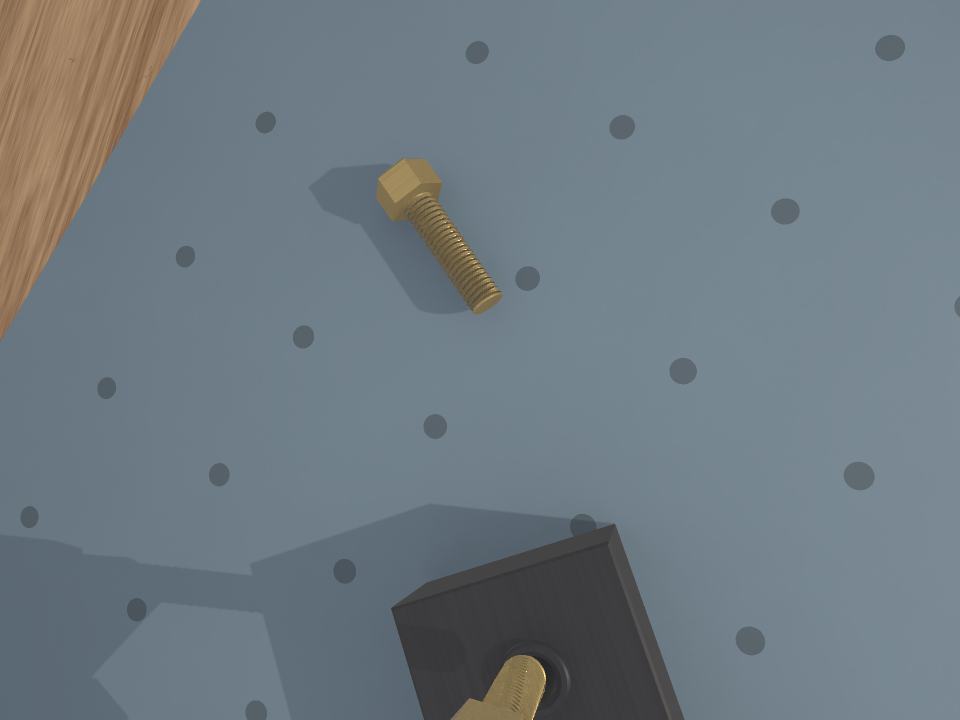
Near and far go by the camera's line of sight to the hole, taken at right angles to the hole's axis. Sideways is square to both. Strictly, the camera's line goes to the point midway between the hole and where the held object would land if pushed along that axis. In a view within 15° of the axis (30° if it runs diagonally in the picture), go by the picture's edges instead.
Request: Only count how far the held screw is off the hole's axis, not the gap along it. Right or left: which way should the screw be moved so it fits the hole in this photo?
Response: right
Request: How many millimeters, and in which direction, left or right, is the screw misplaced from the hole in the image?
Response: 2 mm, left
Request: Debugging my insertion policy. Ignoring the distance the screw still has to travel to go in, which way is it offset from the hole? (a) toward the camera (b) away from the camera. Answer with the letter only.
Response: a
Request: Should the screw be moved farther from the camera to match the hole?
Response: Yes
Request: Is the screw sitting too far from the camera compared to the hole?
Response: No
